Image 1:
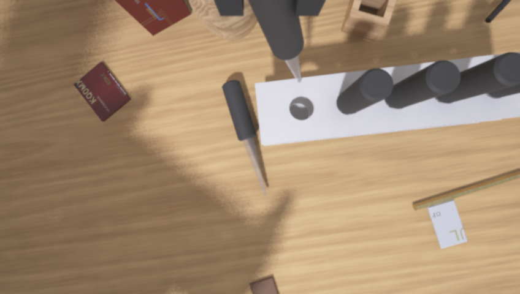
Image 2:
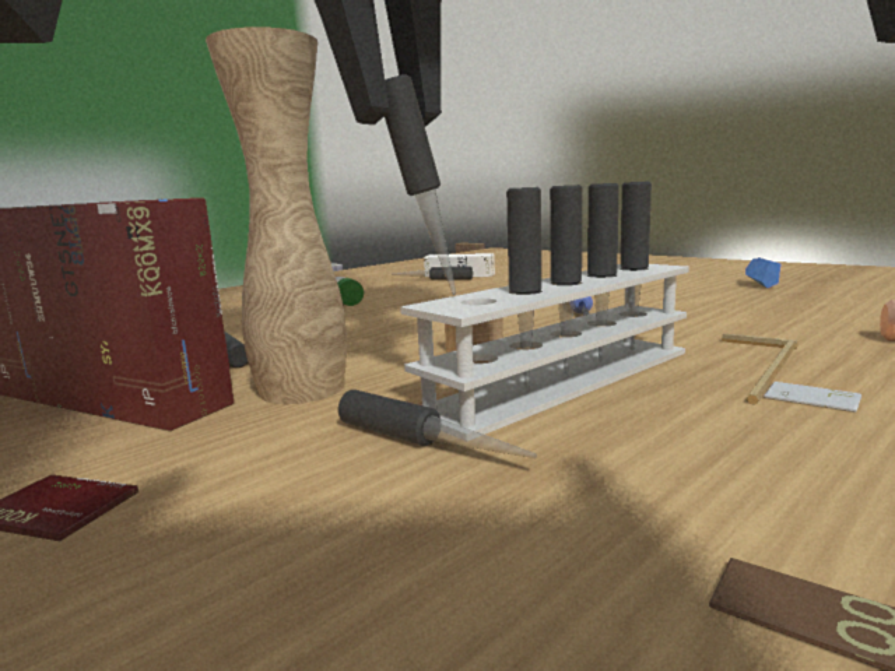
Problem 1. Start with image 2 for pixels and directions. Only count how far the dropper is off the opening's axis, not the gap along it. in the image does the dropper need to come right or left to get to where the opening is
right

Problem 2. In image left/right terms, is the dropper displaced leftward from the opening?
Yes

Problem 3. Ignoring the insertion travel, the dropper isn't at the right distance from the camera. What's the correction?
Bring it closer to the camera.

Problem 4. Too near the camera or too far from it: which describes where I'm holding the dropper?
Too far from it.

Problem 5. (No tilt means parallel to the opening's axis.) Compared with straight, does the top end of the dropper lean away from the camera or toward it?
toward

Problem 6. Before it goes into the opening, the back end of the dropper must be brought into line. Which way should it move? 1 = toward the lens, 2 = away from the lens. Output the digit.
2

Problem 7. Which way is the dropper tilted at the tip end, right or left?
Right
